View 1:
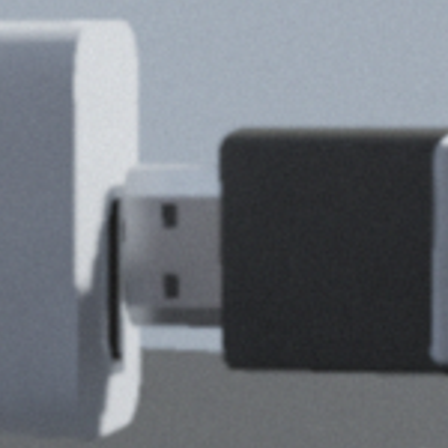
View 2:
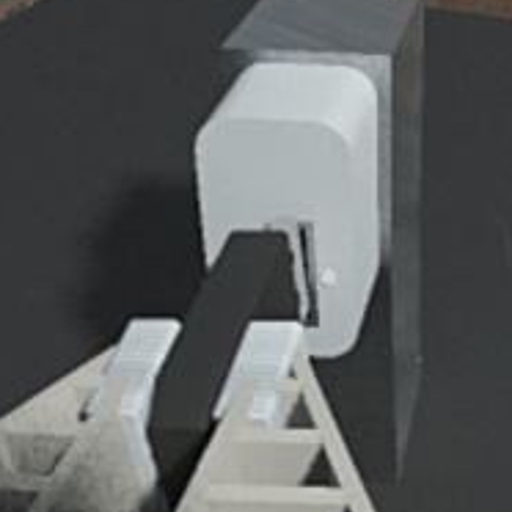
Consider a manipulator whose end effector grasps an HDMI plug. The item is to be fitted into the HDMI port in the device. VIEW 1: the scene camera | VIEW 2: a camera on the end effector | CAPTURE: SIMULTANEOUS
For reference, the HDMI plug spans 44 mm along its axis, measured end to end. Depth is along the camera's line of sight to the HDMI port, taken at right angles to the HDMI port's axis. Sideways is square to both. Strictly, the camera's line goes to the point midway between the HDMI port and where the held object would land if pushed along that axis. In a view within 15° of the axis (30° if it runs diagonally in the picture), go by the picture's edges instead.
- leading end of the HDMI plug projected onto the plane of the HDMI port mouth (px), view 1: (113,247)
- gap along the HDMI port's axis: 1.5 mm
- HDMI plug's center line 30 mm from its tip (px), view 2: (227,403)
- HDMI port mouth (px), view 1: (113,281)
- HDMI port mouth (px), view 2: (290,274)
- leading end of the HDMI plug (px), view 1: (129,247)
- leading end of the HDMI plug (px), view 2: (286,261)

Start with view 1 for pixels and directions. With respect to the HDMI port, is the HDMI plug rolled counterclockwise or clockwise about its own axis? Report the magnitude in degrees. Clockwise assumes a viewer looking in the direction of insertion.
counterclockwise, 4 deg

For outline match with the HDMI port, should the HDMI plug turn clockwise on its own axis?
yes
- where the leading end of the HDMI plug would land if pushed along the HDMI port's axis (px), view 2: (289,255)
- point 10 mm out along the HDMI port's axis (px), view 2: (272,316)

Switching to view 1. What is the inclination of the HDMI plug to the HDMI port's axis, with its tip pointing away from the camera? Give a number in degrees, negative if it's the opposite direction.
0
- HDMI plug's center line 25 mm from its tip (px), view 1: (412,250)

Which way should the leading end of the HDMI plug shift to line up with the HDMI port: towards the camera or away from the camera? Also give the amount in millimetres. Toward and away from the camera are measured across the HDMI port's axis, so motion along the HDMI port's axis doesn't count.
away, 0.2 mm
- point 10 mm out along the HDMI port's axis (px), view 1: (224,282)
